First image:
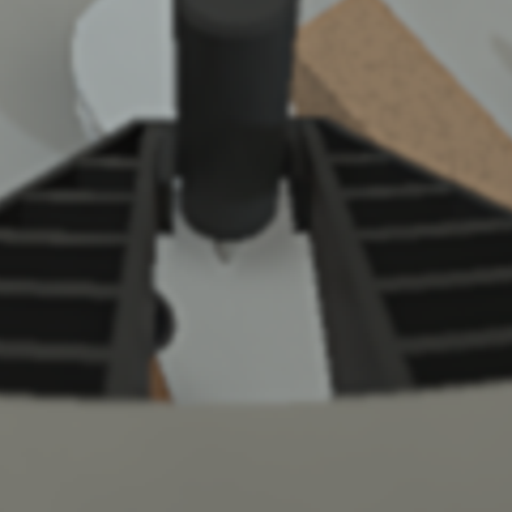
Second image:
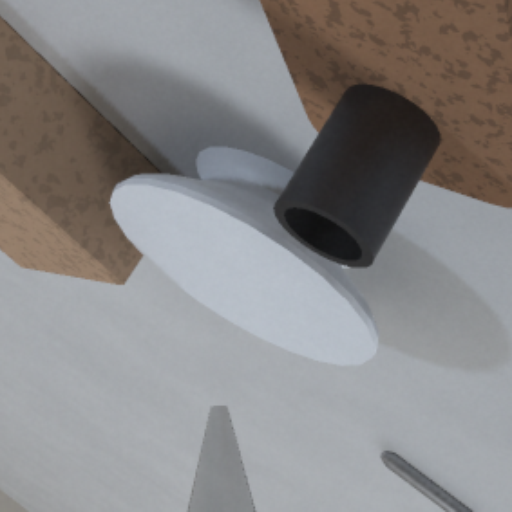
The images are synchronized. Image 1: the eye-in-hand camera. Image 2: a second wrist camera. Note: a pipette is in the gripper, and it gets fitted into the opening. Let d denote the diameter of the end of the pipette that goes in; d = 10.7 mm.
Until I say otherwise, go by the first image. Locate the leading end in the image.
(225, 258)

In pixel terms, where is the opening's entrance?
(139, 316)

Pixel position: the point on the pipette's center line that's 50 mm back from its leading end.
(233, 71)

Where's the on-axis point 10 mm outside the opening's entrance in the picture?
(169, 293)

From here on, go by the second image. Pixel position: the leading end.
(219, 407)

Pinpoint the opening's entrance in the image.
(322, 234)

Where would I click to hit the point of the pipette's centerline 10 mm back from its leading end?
(221, 491)

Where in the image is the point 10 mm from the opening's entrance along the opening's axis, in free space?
(285, 296)

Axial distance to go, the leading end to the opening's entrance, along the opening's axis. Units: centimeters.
2.7 cm

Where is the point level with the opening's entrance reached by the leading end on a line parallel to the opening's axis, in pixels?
(324, 230)

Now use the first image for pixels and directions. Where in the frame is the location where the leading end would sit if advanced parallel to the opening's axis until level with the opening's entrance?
(138, 323)

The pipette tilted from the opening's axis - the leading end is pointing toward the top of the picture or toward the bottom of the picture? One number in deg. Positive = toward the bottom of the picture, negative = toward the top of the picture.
20

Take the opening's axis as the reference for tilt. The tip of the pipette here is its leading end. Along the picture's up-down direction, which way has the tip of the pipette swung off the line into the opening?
Downward

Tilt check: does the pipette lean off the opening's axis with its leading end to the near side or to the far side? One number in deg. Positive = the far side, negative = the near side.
25

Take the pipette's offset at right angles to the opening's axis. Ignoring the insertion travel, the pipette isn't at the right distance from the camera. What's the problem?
It's too close to the camera.

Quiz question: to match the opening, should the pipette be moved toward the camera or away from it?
Away from it

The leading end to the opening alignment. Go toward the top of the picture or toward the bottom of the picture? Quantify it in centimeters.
up, 0.1 cm

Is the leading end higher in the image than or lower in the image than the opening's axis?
lower
